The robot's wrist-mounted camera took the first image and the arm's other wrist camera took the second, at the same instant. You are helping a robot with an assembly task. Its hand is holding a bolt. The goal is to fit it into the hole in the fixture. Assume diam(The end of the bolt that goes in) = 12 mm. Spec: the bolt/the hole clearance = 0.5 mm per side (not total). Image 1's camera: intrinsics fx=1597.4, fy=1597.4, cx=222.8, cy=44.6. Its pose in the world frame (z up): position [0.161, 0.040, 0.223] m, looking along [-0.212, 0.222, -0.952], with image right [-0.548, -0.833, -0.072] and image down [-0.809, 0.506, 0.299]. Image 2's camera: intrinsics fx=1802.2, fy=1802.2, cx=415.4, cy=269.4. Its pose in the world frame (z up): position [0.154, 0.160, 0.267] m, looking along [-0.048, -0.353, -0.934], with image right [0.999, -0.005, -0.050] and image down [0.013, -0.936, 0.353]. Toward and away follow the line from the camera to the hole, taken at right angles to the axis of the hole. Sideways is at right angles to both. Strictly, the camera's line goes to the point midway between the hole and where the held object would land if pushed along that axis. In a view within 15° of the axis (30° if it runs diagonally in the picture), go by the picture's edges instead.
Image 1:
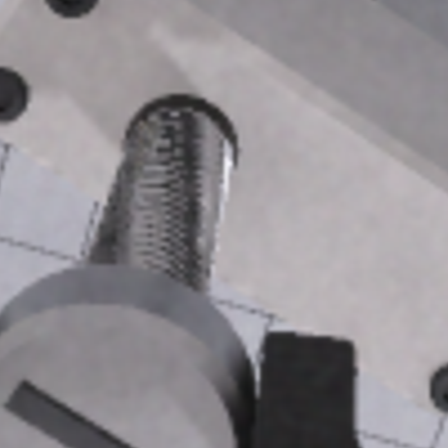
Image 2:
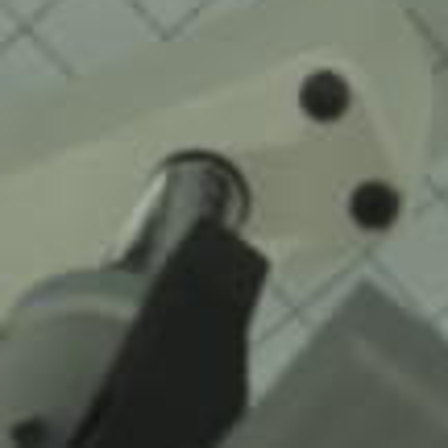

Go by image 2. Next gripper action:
It's lined up and straight, so push it straight in.
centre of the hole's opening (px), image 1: (181, 148)
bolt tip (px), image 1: (179, 155)
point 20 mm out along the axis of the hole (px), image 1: (161, 220)
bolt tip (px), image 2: (196, 204)
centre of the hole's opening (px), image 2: (198, 198)
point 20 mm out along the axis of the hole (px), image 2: (170, 254)
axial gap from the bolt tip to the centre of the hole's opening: 2 mm
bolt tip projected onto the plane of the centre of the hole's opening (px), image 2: (198, 198)
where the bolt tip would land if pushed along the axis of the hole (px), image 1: (181, 148)
